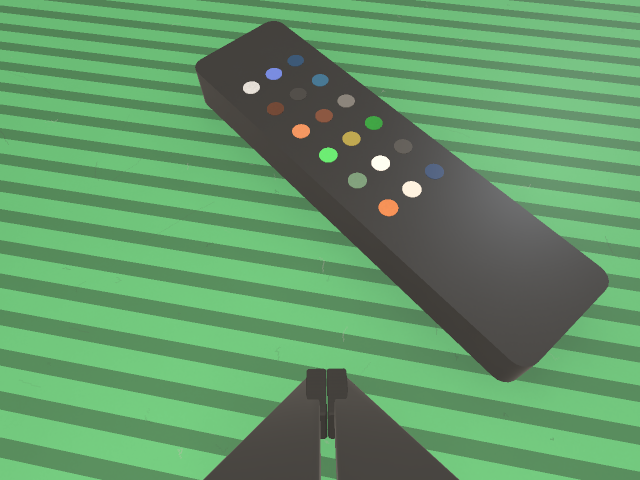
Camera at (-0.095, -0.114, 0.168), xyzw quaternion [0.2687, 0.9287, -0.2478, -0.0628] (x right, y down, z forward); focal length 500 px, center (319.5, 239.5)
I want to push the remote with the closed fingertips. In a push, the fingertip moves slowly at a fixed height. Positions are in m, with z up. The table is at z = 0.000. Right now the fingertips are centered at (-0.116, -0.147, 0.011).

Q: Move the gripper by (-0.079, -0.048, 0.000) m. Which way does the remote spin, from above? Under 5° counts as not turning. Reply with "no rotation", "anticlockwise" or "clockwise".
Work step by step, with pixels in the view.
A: The push goes from (326, 379) to (430, 166).
In the view, it goes mostly up.
The center of mass is at (371, 172).
The push's line passes right of the center of mass.
Pushing up, right of the center of mass, turns it counterclockwise.
Answer: anticlockwise

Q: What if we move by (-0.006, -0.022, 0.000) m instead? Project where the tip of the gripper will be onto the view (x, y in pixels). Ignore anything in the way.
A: (307, 312)

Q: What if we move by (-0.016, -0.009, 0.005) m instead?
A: (354, 324)

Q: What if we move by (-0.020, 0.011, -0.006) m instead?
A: (397, 380)

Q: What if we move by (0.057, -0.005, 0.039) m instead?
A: (93, 456)

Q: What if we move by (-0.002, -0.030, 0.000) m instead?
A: (284, 300)

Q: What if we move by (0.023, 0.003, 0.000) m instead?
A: (265, 429)
